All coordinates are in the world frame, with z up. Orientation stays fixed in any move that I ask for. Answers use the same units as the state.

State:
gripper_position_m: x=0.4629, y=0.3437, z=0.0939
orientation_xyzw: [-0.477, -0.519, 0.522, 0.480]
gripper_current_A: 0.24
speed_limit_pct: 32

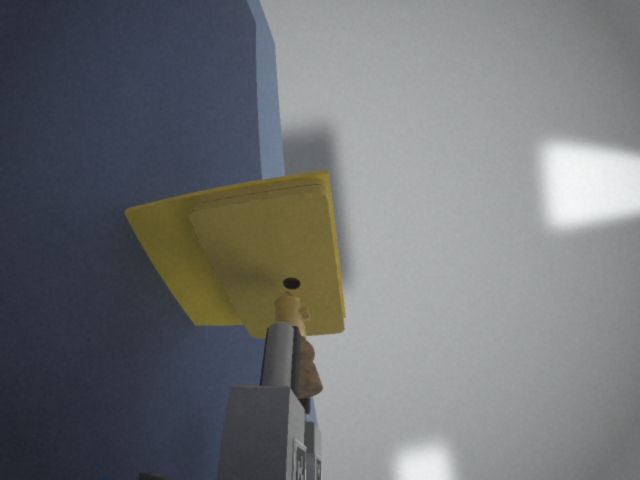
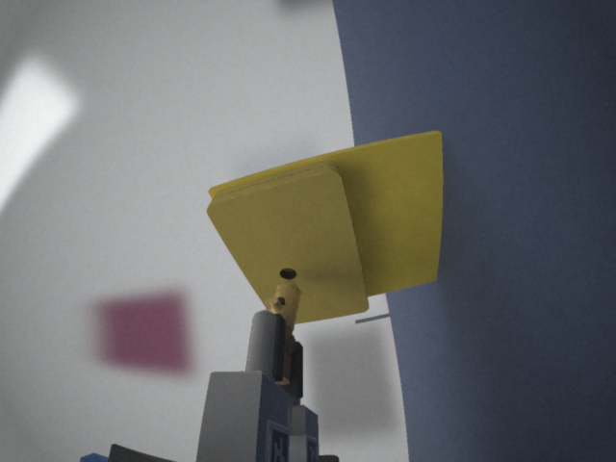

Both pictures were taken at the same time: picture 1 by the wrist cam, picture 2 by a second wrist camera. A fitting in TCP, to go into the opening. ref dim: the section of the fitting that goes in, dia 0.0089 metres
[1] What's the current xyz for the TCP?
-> x=0.4629, y=0.3437, z=0.0939
